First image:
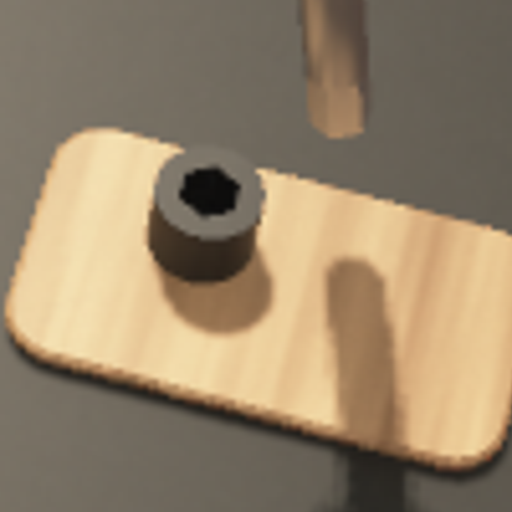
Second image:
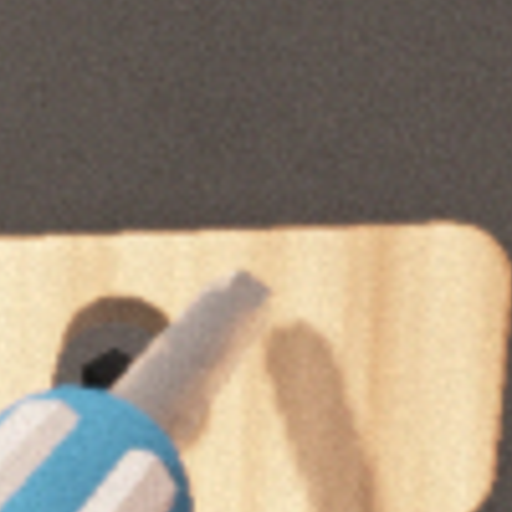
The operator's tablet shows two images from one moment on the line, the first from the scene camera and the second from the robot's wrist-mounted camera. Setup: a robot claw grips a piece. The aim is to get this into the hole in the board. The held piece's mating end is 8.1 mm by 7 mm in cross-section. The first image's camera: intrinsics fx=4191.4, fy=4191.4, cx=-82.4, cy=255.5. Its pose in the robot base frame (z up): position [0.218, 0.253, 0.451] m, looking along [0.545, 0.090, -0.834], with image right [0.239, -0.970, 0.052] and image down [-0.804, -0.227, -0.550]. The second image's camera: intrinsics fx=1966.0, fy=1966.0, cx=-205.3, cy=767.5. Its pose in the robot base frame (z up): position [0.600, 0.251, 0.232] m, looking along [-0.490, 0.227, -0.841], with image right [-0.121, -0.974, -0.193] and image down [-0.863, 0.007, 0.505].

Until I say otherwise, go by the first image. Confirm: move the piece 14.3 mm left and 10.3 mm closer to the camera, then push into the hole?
Not yet. Tilt the piece's back end 11 degrees right and 4 degrees closer to the camera, pivoting on its tip. Twist it 5 degrees counterclockwise, as seen from its back end. Then make that move, and push it straight in.
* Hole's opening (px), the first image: [209, 191]
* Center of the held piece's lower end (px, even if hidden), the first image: [341, 118]
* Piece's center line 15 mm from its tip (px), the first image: [334, 39]
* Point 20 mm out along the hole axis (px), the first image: [227, 100]
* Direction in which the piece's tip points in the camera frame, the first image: [0.13, 0.63, 0.77]
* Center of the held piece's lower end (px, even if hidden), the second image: [239, 303]
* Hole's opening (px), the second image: [114, 383]
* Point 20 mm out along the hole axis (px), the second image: [103, 447]
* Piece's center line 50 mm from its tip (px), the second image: [118, 450]
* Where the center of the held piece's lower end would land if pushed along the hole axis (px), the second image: [239, 283]
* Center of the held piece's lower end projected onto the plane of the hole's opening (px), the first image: [333, 150]
